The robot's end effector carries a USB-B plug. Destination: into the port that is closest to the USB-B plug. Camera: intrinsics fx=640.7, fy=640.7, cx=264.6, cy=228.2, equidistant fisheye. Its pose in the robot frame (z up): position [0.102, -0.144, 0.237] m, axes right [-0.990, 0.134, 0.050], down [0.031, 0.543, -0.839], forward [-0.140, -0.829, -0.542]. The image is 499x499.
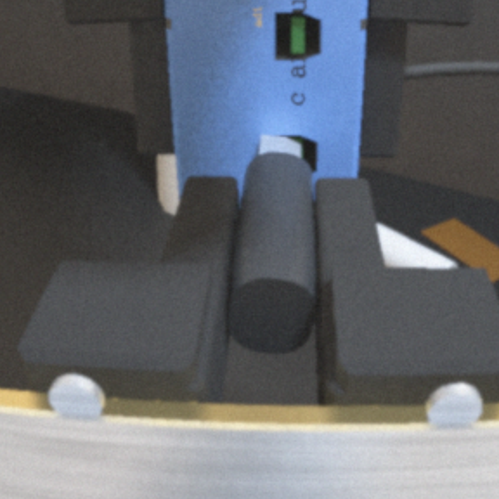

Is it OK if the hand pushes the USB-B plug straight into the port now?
Not yet. Twist the USB-B plug 6° anticlockwise, as seen from its rear end. Move the USB-B plug 3 mm to the right. Then guide it straight in.
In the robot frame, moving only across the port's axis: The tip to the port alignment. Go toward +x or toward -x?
-x
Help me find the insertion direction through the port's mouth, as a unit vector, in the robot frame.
[-0.17, -0.98, -0.02]
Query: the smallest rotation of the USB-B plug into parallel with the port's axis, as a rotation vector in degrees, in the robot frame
[0, 0, 0]
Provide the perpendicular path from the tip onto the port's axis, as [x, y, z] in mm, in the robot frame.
[-3.2, 0.6, -0.1]
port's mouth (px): [296, 156]
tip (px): [278, 155]
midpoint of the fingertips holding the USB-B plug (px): [276, 215]
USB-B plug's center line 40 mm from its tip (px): [273, 285]
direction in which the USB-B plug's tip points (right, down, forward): [0.04, -0.53, 0.85]
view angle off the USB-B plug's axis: 25°
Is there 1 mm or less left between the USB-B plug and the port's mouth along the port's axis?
yes
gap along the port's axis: 0 mm
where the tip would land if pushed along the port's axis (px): [278, 155]
